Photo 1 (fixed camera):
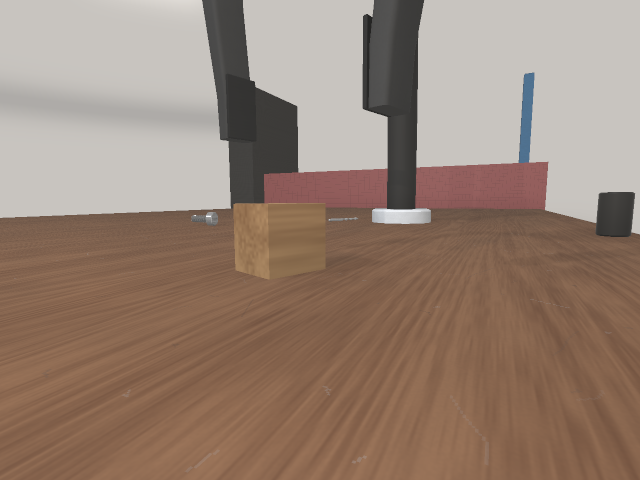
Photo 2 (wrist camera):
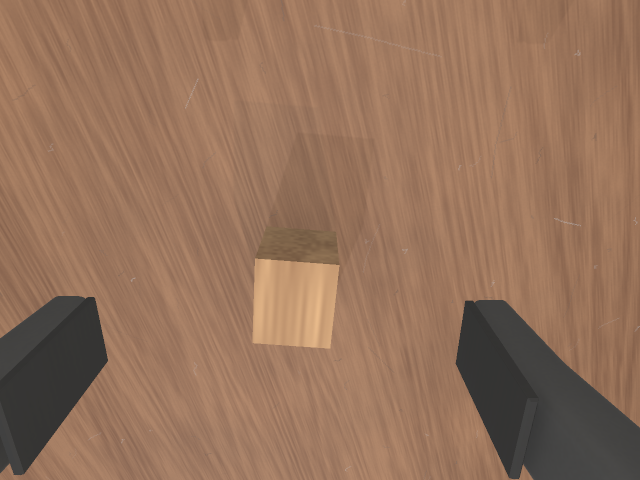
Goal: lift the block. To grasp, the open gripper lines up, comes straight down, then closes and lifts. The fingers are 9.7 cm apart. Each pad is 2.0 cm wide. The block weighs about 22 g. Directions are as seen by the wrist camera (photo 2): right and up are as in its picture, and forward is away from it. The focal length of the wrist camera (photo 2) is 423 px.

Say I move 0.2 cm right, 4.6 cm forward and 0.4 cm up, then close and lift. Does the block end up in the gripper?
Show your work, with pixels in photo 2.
Open fingertips: (169, 293) and (425, 295)
Their height above the table: 2.9 cm
Way in: clear.
The fingers overlap it by 0.5 cm from their tips.
Width at the pads: 3.1 cm
Once gripped, the pads press on it head-on.
Weight: about 22 g
Center of mass: (296, 284), 0.2 cm horizontally from the middle of where it's gripped
The pads can hold that.
Answer: Yes.
